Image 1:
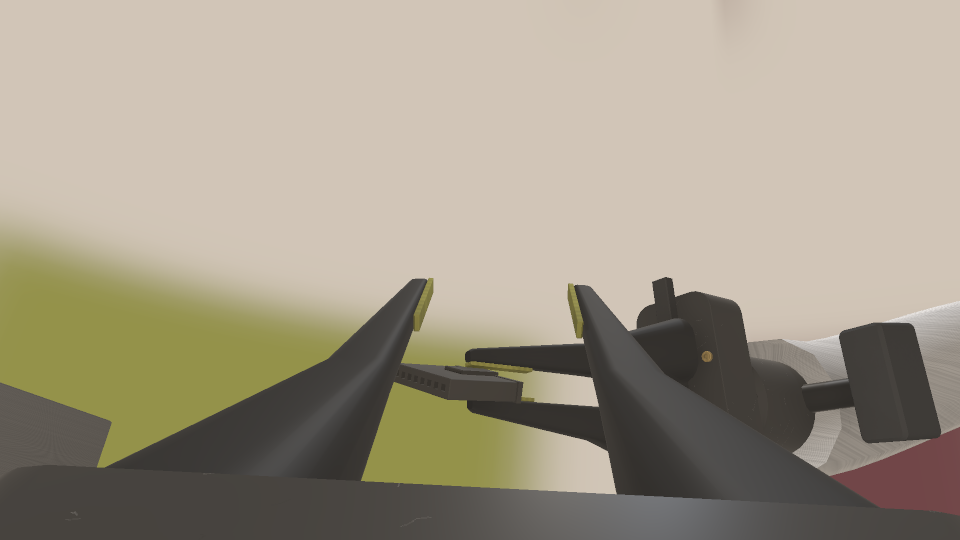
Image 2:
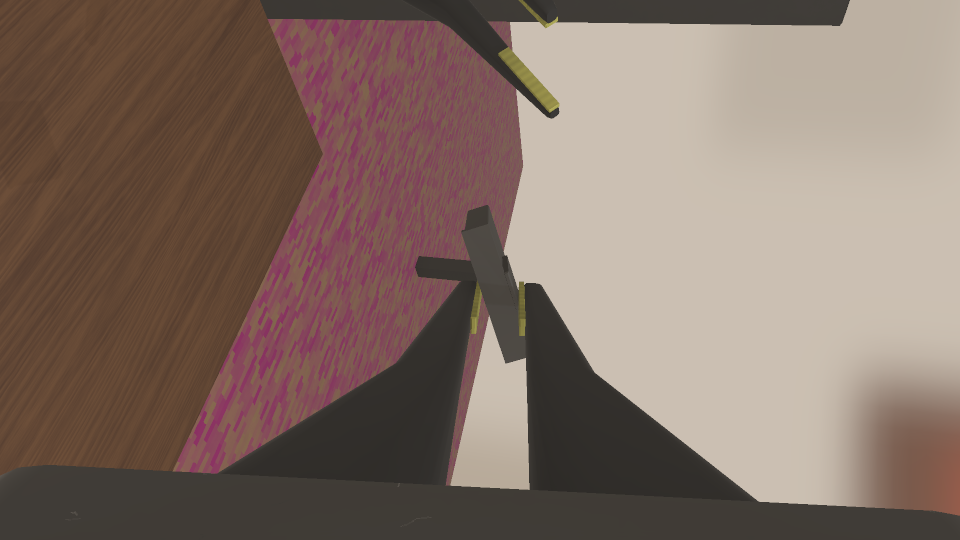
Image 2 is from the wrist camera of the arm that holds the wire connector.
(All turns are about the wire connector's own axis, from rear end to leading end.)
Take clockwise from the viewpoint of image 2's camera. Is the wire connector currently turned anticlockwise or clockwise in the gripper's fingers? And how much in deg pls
19° anticlockwise
